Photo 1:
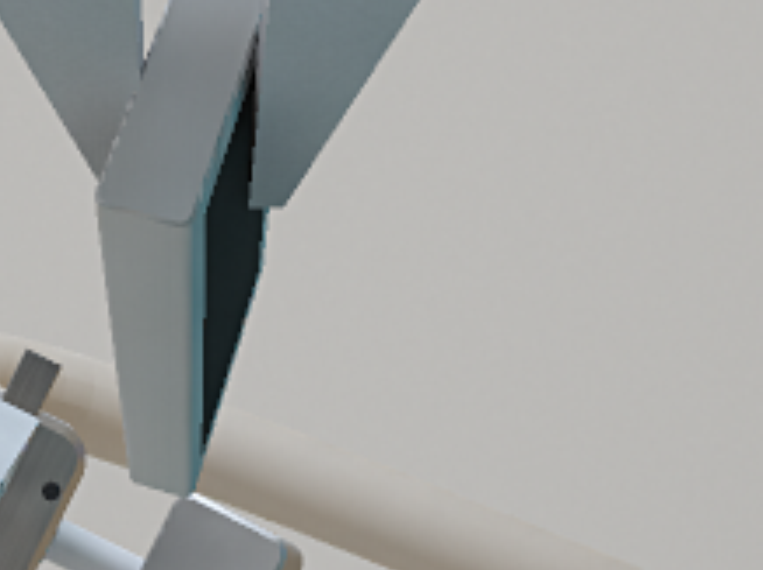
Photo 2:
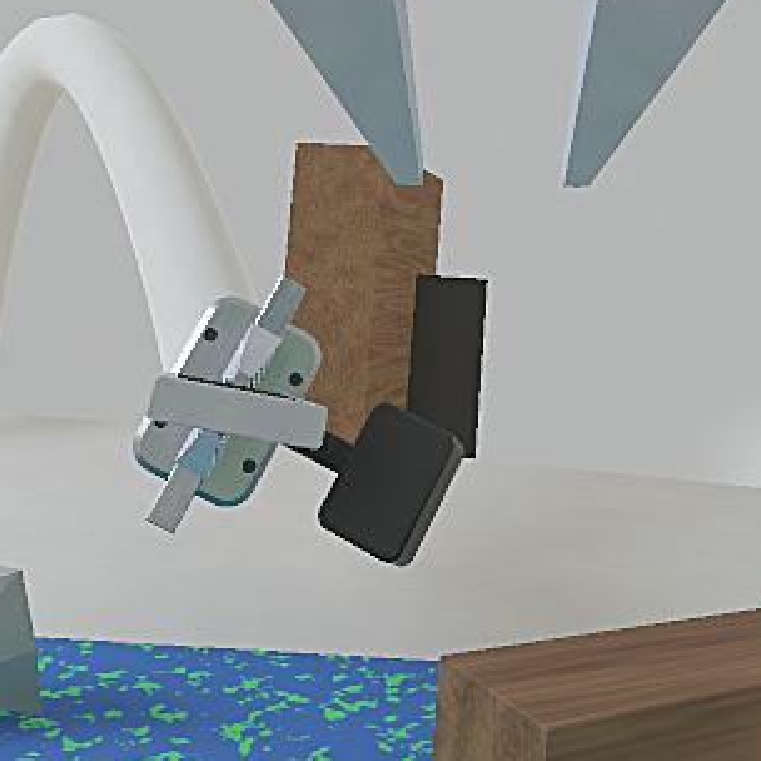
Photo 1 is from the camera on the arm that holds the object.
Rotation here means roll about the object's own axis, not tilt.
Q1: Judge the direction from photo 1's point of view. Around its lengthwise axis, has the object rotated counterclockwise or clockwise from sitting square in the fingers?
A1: Clockwise
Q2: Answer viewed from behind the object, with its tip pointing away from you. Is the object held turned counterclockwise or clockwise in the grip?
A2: Clockwise
